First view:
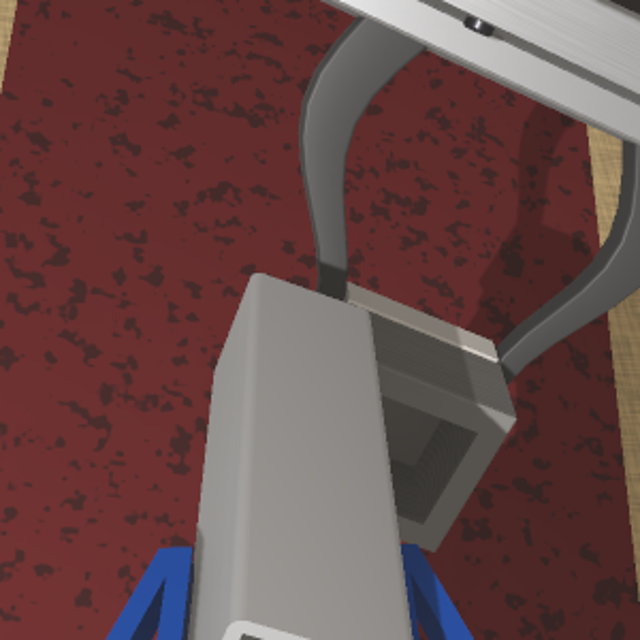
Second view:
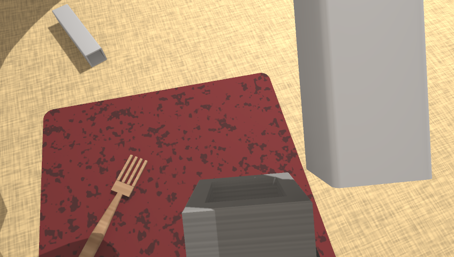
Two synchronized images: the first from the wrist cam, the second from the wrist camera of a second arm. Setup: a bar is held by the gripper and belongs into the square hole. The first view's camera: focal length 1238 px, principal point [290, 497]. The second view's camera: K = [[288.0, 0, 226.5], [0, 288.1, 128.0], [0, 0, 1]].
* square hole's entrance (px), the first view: [397, 459]
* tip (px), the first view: [291, 345]
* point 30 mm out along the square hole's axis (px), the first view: [411, 561]
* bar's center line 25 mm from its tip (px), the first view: [291, 423]
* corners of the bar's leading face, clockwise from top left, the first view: [253, 270], [373, 312], [326, 416], [211, 378]
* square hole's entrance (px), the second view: [244, 188]
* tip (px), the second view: [360, 172]
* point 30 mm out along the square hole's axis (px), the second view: [235, 83]
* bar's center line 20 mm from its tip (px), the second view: [354, 85]
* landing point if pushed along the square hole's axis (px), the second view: [362, 196]
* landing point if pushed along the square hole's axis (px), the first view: [291, 330]

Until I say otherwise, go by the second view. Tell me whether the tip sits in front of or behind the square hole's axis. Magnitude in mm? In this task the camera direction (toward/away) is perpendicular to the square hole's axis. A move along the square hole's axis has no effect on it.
10 mm in front

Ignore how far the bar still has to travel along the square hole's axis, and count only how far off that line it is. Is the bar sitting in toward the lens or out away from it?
in

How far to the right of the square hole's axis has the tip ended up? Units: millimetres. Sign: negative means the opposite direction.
29

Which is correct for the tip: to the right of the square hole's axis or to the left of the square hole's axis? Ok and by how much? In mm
29 mm right

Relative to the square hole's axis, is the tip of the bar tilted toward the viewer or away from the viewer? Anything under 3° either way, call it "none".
none

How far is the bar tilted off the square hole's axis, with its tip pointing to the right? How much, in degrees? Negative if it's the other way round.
0

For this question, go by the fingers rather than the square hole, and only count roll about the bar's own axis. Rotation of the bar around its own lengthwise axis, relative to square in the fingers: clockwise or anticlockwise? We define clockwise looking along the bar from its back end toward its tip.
clockwise

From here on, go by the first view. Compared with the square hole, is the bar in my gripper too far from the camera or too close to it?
It's too close to the camera.

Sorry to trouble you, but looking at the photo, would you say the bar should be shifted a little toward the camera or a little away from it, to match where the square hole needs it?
away
